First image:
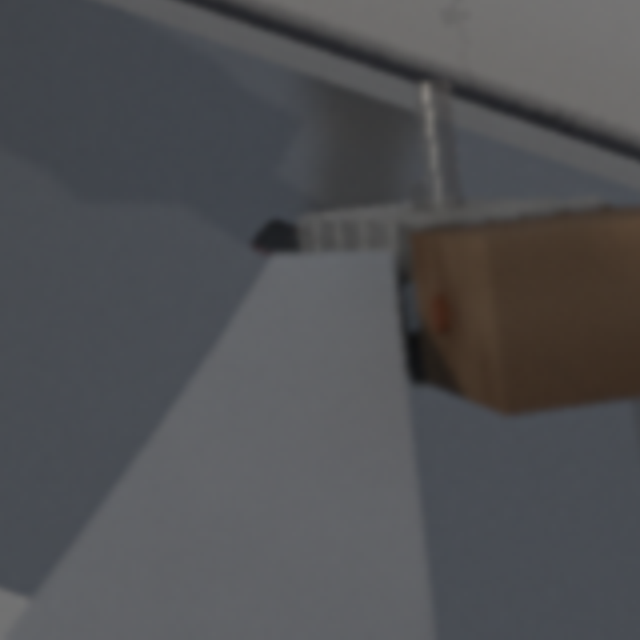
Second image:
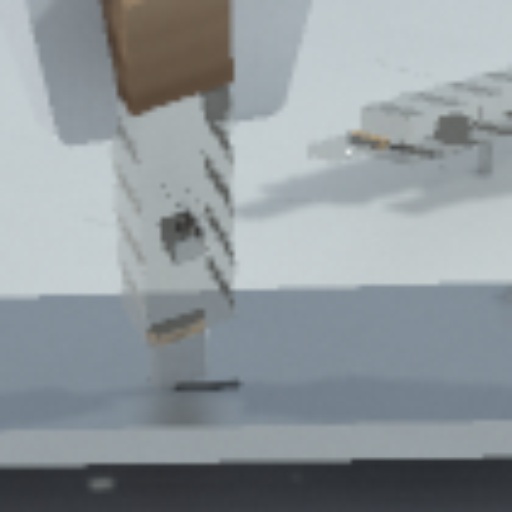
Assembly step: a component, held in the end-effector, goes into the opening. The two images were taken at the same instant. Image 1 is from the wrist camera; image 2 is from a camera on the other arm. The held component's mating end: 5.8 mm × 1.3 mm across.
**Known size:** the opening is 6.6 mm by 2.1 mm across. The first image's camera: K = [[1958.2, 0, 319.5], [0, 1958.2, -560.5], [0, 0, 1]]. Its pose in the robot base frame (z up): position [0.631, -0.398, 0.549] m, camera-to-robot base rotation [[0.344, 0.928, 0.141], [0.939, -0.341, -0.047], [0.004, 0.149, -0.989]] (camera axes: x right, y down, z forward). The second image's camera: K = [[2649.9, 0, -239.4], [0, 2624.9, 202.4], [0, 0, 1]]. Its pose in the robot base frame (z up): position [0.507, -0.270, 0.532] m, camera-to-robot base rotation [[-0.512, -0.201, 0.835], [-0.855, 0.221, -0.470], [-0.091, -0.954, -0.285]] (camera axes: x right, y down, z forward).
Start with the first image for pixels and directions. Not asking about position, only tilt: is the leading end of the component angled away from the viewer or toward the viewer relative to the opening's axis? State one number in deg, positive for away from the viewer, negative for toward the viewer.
30
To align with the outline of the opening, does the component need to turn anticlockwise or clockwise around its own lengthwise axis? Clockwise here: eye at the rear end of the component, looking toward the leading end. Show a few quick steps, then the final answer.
Across its leading end, its midline runs from [347, 251] to [349, 275]
Matched to the opening, that would run from [351, 252] to [344, 275]
So it's rolled about 24° anticlockwise
Answer: Clockwise
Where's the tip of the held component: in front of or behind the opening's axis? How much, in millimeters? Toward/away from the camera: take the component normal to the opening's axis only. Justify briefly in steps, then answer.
The first image: leading end at [348, 263], opening at [308, 249]
The second image: leading end at [180, 379], opening at [206, 385]
Let g be the gap along the axis, d the offset away from the first image's camera, and s the offset to the right in the first image
s ≈ 2.3 mm
In the first image it looks 0.8 mm out along the axis: 0.52 g + 0.86 d - 0.02 s = 0.8
In the second image it looks 0.7 mm out along the axis: 0.93 g + 0.34 d - 0.12 s = 0.7
Solving: g = 0.9 mm, d = 0.4 mm
Answer: 0.4 mm behind
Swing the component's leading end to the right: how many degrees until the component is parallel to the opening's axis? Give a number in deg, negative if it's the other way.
10
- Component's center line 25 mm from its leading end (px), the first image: [440, 278]
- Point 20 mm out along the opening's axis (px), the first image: [308, 473]
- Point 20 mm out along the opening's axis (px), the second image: [197, 186]
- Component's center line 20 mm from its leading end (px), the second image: [175, 242]
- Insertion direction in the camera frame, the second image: [0.09, 0.95, 0.28]
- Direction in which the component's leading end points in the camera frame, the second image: [0.14, 0.67, 0.73]
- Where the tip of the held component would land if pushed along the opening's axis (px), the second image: [181, 388]
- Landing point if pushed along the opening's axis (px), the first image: [348, 255]
